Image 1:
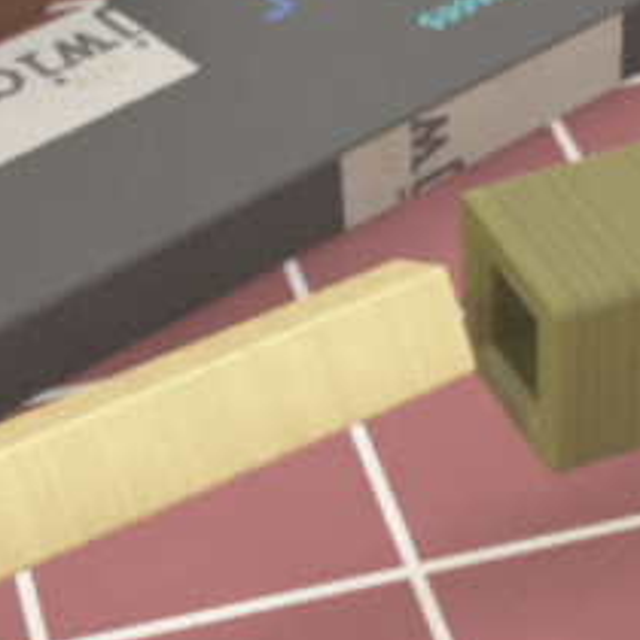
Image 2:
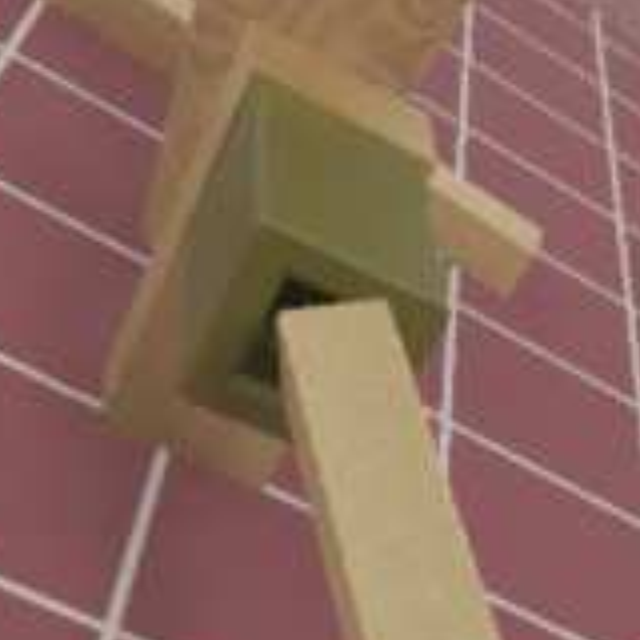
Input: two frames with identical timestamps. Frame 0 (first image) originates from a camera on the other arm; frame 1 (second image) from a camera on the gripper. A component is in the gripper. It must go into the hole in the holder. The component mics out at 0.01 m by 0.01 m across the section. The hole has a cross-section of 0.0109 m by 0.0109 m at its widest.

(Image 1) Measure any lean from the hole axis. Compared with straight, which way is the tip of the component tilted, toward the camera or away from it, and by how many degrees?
Away from the camera, 6°

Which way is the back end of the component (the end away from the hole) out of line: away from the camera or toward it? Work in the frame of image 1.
Toward it

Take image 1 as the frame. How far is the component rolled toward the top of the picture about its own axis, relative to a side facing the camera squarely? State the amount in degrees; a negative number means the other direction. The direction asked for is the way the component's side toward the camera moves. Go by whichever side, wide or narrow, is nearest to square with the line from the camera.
-15

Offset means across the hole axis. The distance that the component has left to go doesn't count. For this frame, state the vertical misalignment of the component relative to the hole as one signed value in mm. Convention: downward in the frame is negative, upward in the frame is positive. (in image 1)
+3.6 mm

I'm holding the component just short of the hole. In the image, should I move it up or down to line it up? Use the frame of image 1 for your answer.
down

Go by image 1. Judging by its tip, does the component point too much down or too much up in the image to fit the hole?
up

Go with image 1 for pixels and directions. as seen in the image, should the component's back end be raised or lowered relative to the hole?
it should be raised.

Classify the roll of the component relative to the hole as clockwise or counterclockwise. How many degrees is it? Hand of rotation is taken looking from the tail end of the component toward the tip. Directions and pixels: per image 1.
Counterclockwise, 29°

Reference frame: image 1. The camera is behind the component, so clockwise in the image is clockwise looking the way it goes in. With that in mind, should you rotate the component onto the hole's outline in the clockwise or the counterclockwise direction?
Rotate it in the clockwise direction.

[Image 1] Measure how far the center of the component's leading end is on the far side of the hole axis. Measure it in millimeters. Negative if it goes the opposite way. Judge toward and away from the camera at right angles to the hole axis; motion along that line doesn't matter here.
-2.7
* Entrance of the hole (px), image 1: [506, 335]
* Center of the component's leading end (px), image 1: [435, 315]
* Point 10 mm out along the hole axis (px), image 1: [405, 366]
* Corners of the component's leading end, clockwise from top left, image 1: [393, 259], [444, 266], [477, 373], [425, 362]
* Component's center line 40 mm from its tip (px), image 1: [26, 490]
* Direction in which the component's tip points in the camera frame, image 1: [0.82, -0.40, 0.41]
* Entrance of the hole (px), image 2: [314, 355]
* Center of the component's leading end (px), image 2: [335, 355]
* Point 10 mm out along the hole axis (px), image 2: [318, 416]
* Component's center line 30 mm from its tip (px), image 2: [402, 586]
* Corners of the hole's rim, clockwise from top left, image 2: [286, 282], [391, 331], [340, 423], [238, 379]
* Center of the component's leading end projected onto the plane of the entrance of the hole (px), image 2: [331, 314]
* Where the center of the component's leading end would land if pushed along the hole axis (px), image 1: [504, 294]
